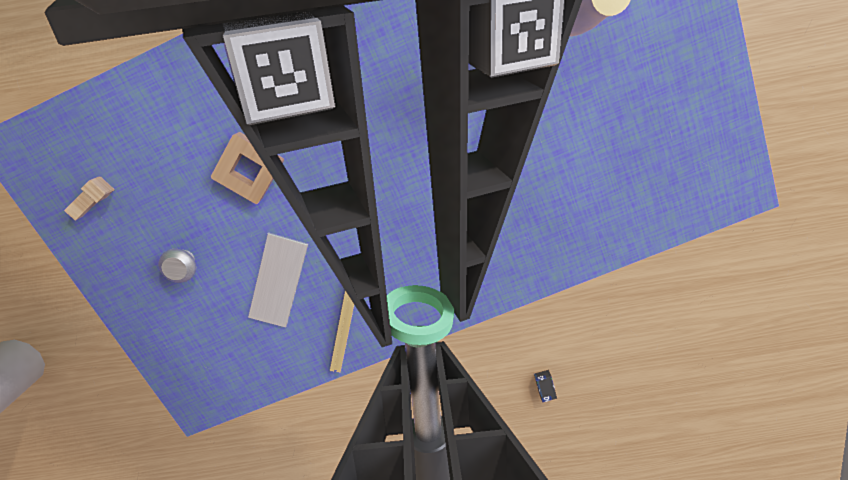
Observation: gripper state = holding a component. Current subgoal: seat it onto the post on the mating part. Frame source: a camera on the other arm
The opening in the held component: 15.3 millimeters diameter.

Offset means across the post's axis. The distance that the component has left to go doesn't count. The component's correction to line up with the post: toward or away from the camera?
Toward
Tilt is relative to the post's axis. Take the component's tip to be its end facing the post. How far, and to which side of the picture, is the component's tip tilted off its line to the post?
8° to the left
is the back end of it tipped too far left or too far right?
right
